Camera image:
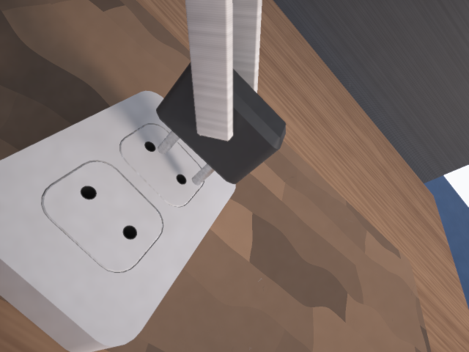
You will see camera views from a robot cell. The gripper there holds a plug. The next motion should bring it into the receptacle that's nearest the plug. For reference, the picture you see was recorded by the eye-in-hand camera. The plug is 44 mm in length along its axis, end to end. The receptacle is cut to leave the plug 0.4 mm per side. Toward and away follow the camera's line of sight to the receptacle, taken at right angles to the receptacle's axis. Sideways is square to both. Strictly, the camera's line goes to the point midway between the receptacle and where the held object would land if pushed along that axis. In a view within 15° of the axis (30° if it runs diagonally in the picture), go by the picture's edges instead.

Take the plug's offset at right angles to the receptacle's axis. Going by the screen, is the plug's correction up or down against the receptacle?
The correction is up on the screen.
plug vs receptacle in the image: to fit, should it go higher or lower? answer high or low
high
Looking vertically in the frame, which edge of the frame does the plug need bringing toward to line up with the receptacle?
The top edge
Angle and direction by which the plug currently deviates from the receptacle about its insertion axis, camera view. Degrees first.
3° counterclockwise
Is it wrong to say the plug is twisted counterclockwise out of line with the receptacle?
No
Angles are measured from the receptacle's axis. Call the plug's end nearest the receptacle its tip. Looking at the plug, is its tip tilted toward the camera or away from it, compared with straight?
toward
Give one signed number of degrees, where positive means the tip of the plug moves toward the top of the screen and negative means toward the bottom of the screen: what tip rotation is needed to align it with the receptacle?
3
